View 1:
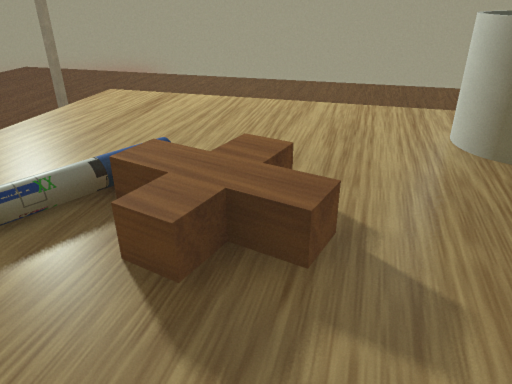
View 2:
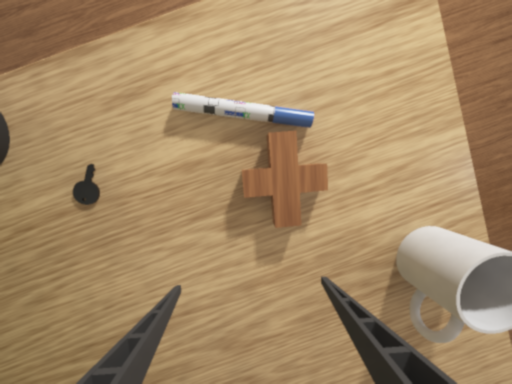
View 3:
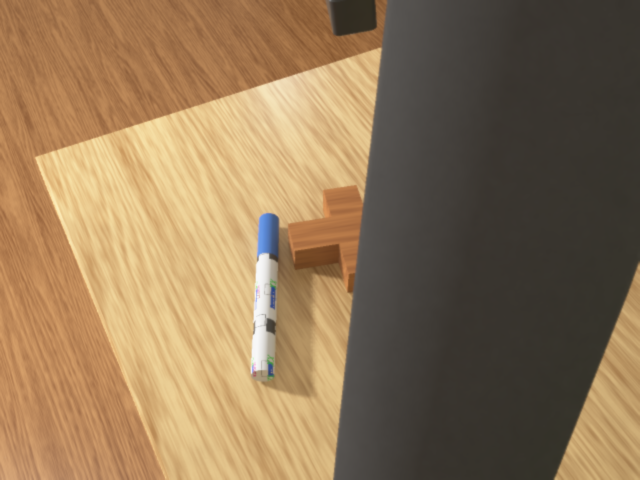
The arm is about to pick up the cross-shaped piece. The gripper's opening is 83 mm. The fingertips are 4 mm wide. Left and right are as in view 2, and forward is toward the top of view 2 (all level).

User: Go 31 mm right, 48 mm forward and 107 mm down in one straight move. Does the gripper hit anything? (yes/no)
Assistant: yes
